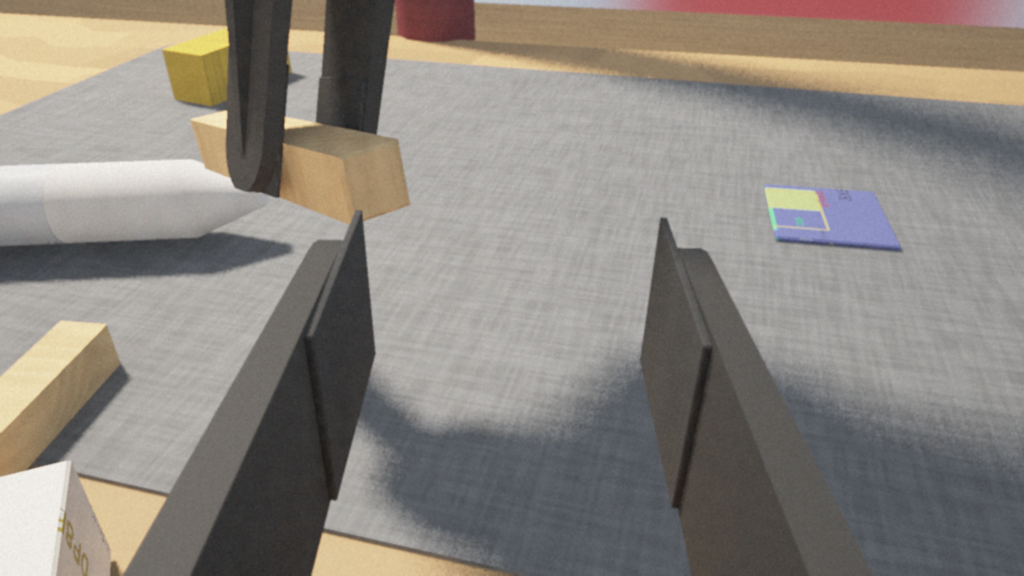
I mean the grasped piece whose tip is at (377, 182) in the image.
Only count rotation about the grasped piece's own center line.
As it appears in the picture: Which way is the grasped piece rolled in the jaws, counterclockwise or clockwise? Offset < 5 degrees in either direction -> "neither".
Counterclockwise
